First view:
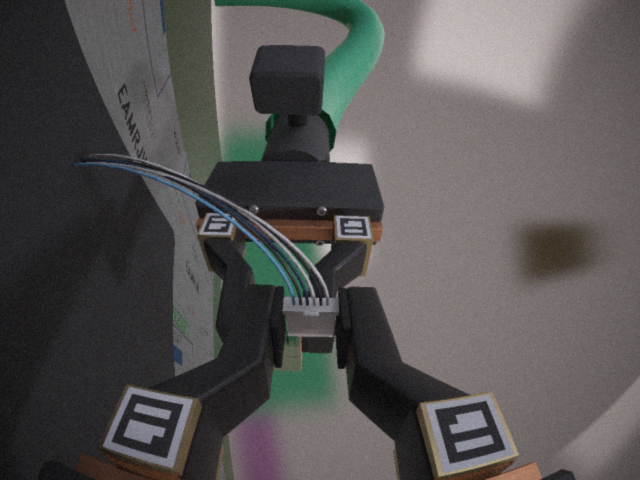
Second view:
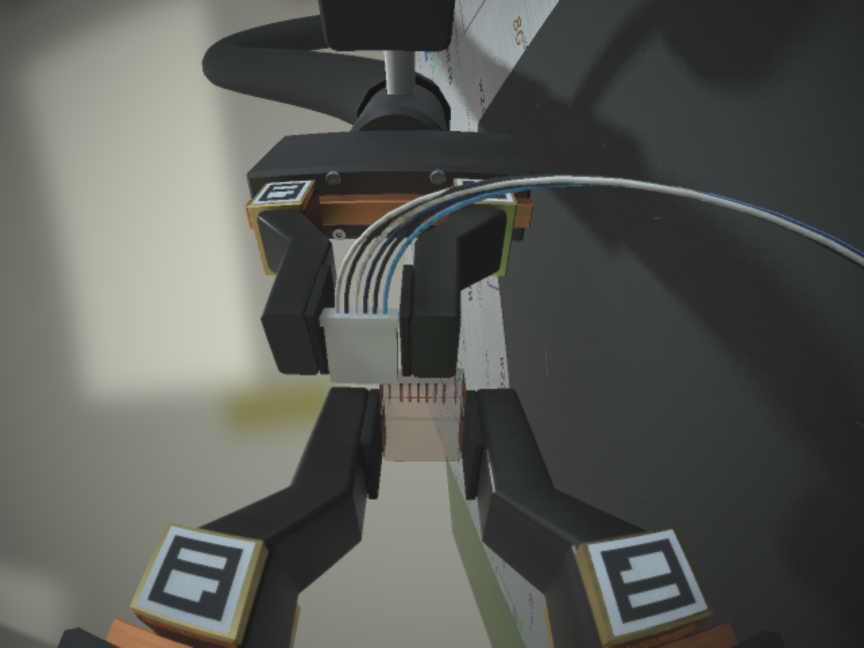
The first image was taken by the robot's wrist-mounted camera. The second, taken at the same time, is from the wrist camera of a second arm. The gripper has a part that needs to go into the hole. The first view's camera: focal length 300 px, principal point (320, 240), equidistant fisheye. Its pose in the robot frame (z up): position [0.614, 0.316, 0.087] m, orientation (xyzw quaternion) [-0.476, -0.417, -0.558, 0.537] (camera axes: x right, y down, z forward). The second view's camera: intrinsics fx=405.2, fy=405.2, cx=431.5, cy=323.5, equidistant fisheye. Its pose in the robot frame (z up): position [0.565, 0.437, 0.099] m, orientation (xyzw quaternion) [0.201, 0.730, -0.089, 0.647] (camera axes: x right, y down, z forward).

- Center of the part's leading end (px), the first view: (310, 331)
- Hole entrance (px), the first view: (272, 334)
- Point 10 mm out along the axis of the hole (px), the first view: (269, 319)
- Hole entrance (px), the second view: (422, 379)
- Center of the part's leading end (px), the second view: (364, 378)
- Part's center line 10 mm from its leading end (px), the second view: (362, 340)
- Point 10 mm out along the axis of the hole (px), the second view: (423, 341)
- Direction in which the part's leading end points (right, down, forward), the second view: [-0.03, 0.89, 0.45]
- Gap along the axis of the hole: 0.8 mm
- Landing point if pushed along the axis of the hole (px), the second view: (365, 381)
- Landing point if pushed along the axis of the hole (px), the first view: (310, 332)

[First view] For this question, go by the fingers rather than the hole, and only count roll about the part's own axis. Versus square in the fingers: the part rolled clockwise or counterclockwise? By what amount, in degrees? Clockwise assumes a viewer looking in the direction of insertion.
0 deg

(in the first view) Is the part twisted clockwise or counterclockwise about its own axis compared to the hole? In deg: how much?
0 deg

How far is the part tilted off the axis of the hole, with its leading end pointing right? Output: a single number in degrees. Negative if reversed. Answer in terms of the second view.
0
